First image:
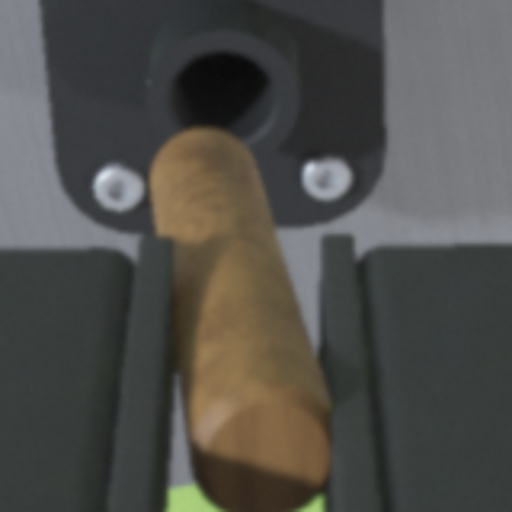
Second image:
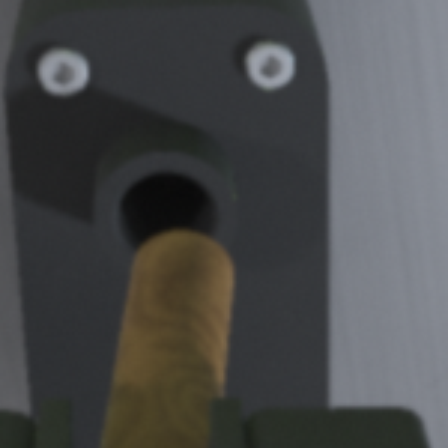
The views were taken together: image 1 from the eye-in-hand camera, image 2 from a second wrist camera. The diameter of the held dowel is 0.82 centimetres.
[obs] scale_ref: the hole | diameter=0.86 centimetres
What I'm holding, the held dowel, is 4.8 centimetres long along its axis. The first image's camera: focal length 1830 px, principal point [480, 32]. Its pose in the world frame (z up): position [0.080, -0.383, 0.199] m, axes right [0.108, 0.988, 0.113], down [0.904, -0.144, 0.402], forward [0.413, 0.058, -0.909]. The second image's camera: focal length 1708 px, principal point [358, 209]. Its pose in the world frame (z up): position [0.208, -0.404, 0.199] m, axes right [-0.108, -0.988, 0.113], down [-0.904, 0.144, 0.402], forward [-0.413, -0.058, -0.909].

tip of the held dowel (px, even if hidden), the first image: [203, 176]
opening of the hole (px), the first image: [223, 100]
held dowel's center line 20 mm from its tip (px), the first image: [224, 269]
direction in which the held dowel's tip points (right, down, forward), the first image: [-0.21, -0.24, 0.95]
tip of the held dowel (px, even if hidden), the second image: [184, 267]
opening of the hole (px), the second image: [165, 218]
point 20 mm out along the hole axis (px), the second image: [168, 322]
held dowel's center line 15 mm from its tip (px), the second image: [168, 382]
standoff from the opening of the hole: 11.9 mm
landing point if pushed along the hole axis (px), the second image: [181, 209]
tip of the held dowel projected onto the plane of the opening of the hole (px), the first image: [206, 109]
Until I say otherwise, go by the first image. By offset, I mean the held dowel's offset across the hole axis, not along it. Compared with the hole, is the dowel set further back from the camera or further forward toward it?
Further back
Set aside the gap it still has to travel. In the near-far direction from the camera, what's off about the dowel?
It's too far from the camera.
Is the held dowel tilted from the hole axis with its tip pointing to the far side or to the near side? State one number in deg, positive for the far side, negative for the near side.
10
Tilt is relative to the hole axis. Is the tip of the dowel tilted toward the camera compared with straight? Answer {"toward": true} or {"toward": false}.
{"toward": false}
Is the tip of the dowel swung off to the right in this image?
No.
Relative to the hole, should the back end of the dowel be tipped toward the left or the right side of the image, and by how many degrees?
Toward the left side, 5 degrees
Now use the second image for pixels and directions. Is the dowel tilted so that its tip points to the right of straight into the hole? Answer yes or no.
yes
